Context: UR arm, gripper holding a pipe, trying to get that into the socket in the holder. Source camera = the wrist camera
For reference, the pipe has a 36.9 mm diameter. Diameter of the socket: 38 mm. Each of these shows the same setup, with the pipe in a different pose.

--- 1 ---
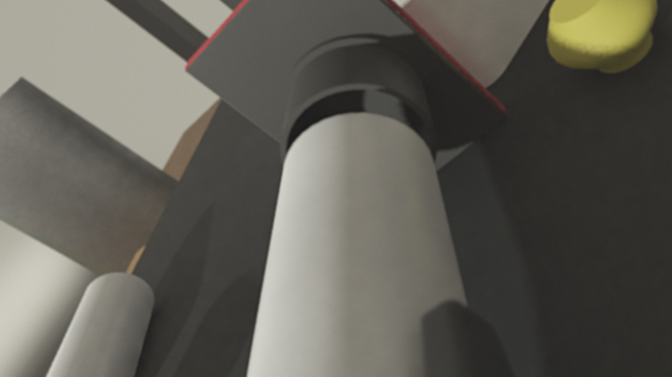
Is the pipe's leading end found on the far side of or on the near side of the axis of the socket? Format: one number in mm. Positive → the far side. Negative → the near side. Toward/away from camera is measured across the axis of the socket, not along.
0.0
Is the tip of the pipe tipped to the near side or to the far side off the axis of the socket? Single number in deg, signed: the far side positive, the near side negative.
0
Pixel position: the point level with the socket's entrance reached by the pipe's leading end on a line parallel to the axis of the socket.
(358, 153)
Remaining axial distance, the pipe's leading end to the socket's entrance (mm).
10.5 mm

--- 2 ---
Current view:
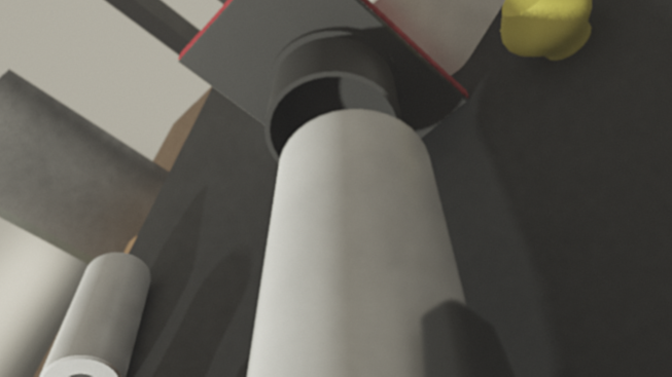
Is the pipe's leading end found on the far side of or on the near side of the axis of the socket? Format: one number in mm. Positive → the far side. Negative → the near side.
-7.4
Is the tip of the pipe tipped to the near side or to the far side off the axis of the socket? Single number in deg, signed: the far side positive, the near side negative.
0
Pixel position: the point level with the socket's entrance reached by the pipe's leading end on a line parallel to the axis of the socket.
(351, 111)
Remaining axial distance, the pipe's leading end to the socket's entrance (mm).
29.0 mm

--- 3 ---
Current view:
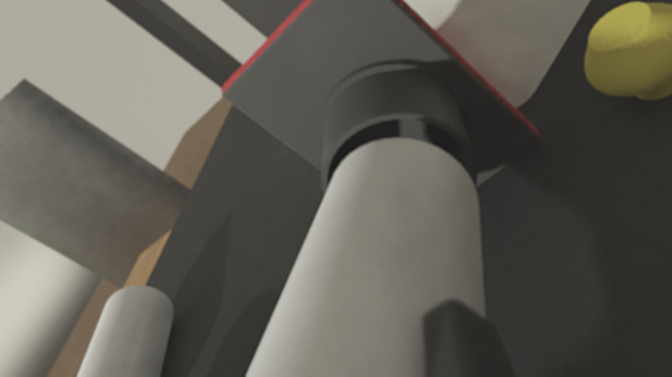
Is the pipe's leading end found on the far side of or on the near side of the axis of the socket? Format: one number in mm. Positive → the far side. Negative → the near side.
0.2
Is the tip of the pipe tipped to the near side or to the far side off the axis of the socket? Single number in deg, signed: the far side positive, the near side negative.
9
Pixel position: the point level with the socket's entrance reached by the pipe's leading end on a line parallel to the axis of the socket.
(398, 181)
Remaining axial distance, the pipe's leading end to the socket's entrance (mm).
9.7 mm

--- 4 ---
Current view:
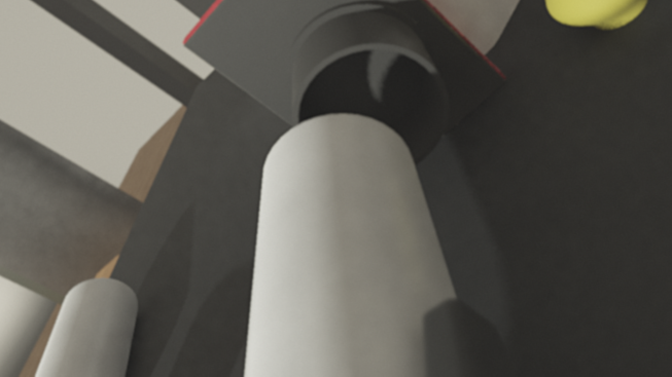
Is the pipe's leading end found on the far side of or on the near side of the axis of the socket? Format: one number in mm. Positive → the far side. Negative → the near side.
7.8
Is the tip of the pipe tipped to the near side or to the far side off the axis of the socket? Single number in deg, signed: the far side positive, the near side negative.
-1
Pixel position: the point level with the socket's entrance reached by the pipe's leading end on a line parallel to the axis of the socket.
(335, 149)
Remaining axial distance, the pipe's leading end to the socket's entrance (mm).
13.1 mm

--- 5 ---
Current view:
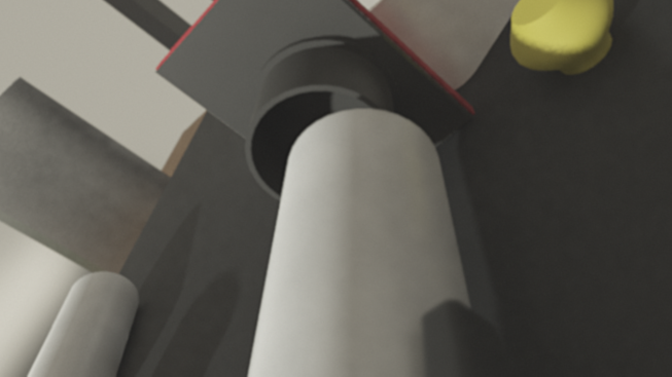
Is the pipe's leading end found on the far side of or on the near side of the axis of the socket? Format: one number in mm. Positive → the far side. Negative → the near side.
-3.0
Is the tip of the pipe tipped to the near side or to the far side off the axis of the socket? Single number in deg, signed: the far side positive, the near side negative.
-1
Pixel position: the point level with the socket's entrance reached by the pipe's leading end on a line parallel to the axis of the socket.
(362, 144)
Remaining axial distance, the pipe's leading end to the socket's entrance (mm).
12.4 mm

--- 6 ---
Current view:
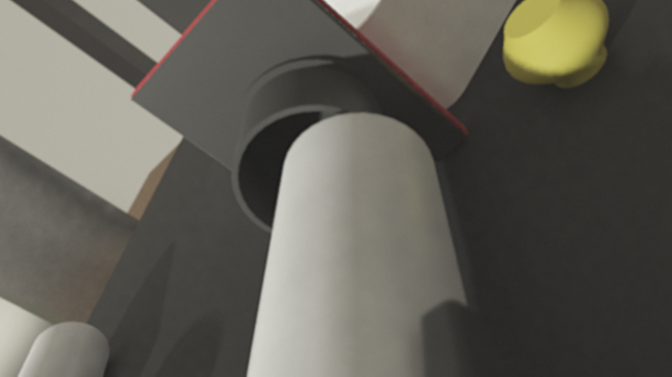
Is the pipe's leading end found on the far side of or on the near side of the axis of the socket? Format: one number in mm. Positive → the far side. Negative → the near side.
-1.0
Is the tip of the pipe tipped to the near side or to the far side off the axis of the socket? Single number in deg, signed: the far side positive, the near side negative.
-3
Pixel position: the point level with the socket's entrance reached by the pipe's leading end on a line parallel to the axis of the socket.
(358, 171)
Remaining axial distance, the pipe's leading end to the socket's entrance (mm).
2.7 mm

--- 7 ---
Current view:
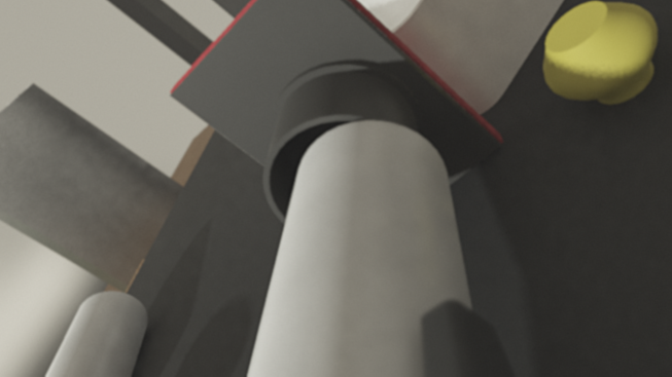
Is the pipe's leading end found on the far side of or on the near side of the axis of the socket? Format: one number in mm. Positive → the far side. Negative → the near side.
-1.7
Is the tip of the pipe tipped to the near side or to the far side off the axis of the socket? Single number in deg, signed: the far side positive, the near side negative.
2
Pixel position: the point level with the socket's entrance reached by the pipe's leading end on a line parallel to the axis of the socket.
(372, 180)
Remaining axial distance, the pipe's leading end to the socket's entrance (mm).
2.3 mm

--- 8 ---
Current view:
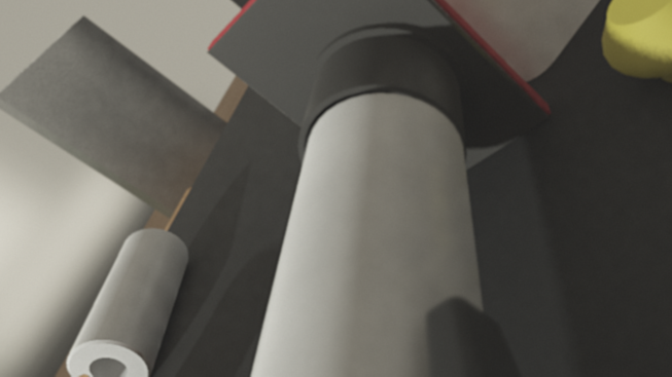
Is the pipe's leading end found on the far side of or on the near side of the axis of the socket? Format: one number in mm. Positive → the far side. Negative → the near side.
-1.9
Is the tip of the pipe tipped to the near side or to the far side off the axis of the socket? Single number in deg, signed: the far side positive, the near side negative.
0
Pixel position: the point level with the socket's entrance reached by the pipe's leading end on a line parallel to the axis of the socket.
(385, 149)
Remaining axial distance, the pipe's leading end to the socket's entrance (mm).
2.9 mm
